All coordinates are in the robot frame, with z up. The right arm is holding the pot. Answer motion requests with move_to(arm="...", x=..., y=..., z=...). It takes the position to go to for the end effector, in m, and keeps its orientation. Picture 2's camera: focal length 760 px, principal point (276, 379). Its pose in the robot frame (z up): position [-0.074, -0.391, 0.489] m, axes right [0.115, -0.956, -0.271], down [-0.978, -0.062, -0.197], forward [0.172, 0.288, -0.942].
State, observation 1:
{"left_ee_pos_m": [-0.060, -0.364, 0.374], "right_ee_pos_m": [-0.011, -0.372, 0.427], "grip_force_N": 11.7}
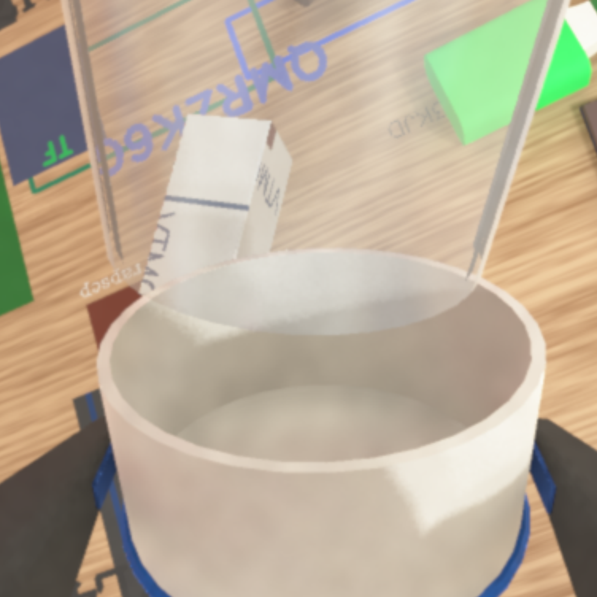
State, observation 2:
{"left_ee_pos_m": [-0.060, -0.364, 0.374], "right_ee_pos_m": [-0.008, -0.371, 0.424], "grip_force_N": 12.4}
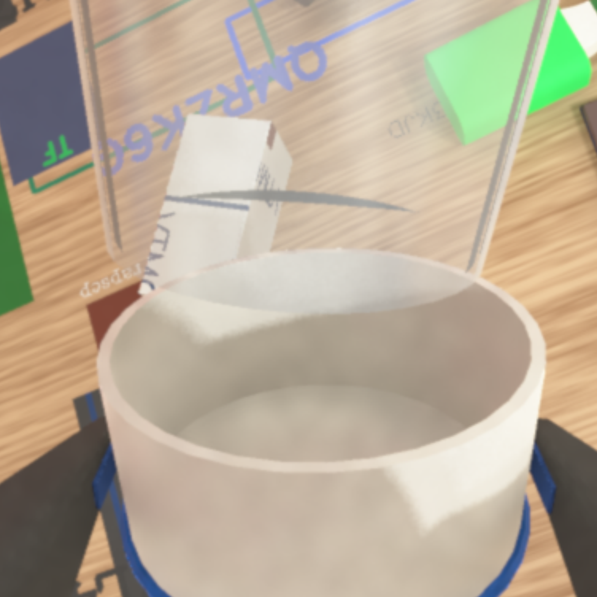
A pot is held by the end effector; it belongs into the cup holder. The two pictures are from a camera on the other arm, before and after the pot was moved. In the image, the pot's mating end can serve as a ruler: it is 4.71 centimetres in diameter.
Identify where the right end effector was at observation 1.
[-0.011, -0.372, 0.427]
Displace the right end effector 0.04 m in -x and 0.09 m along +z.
move_to(arm="right", x=-0.048, y=-0.371, z=0.514)
